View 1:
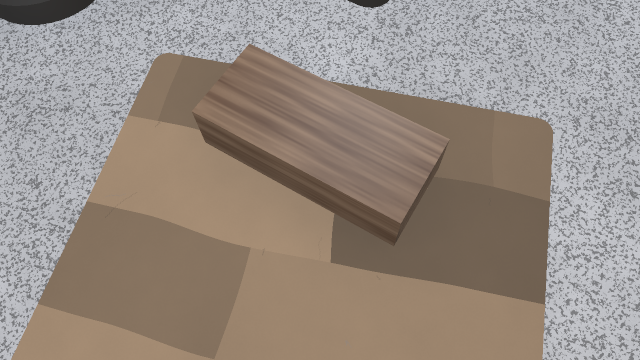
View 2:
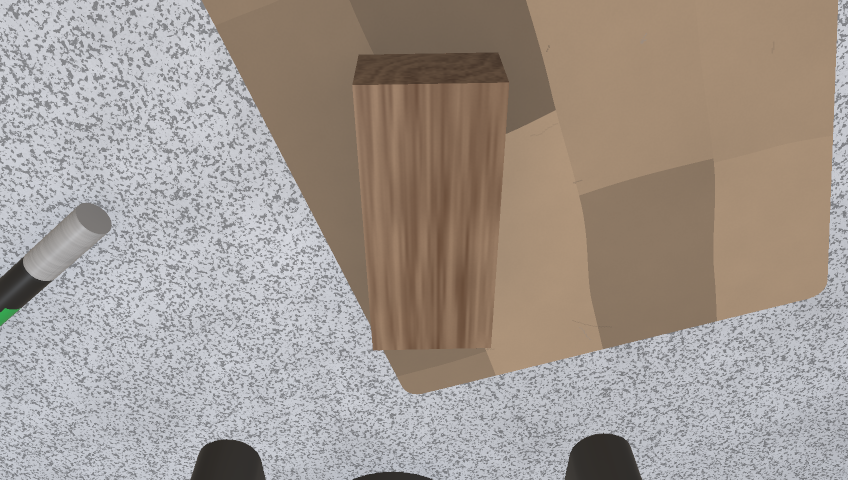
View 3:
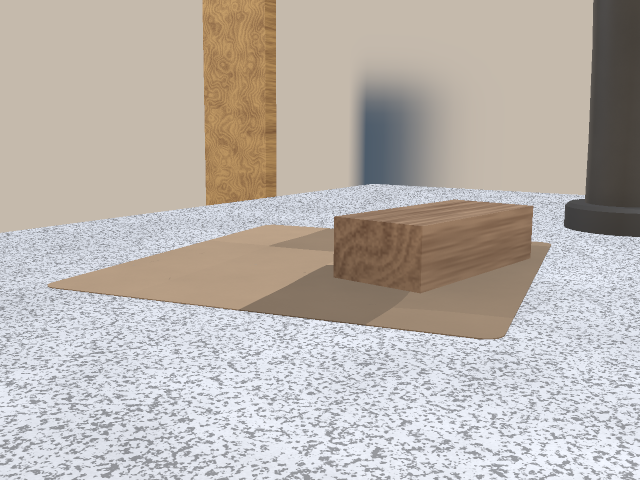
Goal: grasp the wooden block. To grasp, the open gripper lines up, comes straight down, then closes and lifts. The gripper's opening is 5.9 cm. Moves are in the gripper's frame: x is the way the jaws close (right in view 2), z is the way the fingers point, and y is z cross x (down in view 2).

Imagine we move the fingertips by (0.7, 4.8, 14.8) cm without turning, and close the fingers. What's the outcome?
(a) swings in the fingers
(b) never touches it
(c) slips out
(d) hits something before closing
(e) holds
e

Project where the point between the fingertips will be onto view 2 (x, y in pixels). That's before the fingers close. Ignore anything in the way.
(429, 240)

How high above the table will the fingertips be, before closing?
1.6 cm

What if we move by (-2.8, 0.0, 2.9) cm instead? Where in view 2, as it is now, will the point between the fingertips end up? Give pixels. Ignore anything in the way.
(296, 361)

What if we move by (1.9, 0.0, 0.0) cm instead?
(512, 464)

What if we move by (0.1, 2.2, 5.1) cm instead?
(419, 357)

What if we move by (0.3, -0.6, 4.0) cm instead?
(428, 309)

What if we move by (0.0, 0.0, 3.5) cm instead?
(414, 341)

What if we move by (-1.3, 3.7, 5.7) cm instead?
(371, 379)

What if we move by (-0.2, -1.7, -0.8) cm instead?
(406, 444)

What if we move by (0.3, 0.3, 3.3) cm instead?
(427, 356)
